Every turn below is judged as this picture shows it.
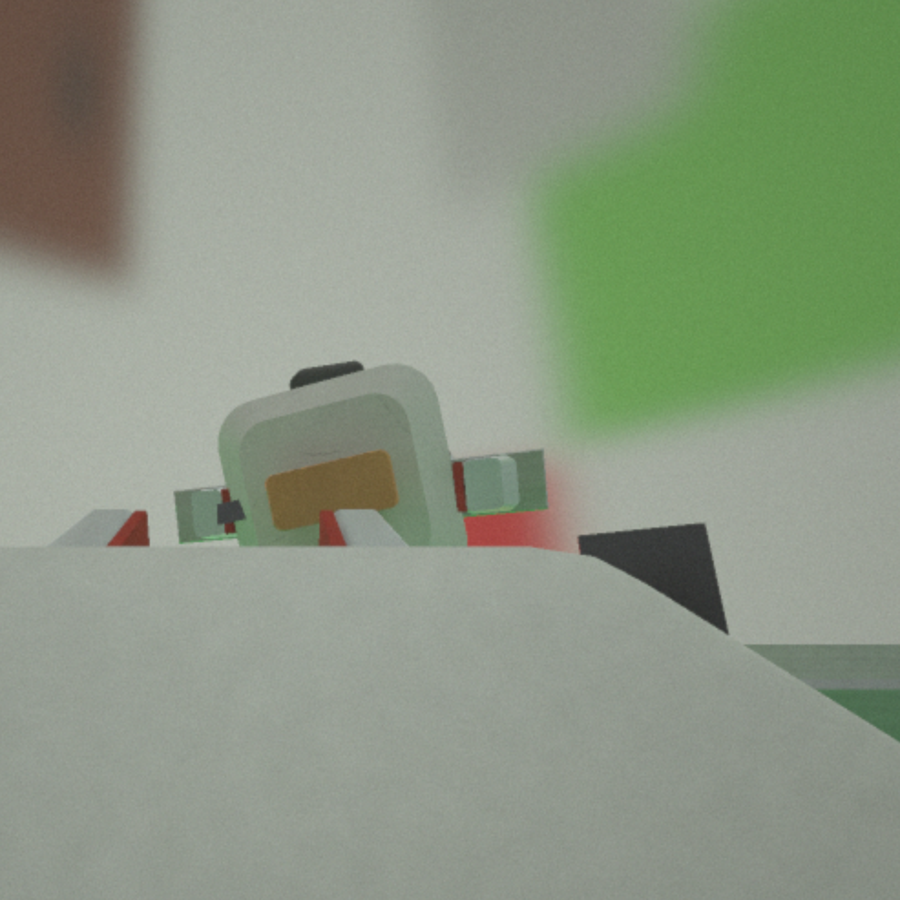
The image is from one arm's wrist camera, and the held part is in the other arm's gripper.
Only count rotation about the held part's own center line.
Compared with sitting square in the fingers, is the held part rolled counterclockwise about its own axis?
yes

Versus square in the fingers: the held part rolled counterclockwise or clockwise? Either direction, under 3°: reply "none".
counterclockwise

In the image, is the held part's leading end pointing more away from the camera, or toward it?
toward
